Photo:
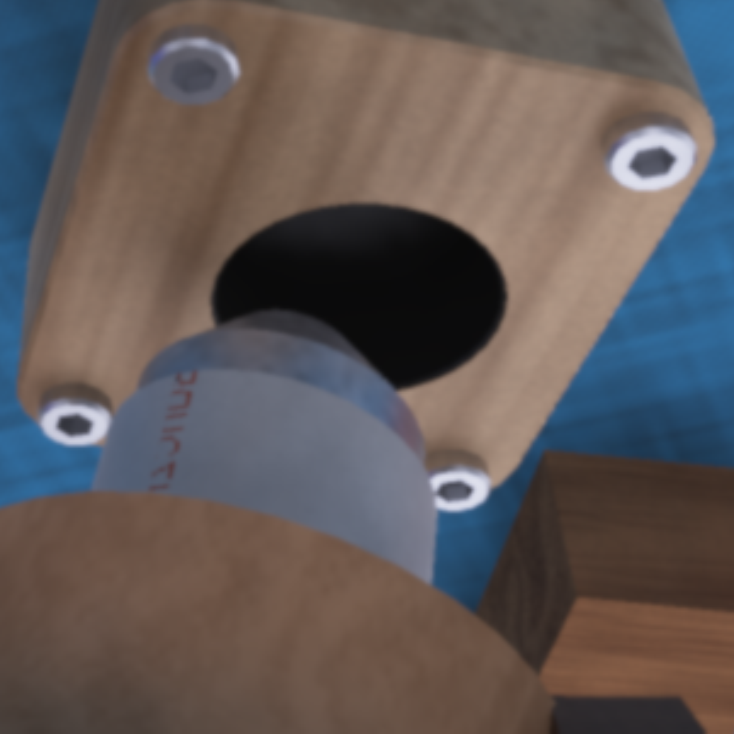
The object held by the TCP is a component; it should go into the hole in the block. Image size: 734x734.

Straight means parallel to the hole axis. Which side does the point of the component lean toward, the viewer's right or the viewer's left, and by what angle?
The viewer's right, 12°
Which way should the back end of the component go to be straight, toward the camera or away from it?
Away from the camera, by 2°.
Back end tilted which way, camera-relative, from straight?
Toward the camera.
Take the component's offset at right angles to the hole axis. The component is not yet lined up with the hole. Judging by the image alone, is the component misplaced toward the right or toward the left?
Toward the left
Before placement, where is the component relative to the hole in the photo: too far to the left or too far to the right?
It's too far to the left.
